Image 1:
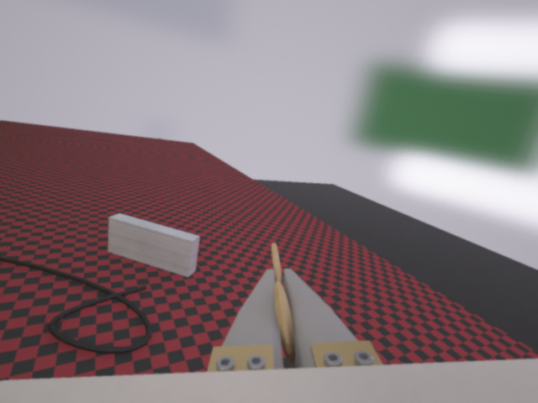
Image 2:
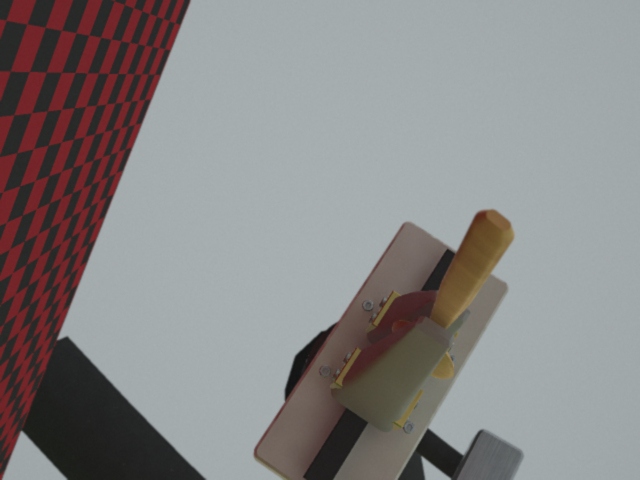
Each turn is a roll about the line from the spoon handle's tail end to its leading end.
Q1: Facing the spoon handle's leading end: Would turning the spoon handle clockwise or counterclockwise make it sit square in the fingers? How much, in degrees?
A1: Counterclockwise, 9°
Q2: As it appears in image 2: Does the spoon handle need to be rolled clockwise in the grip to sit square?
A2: No
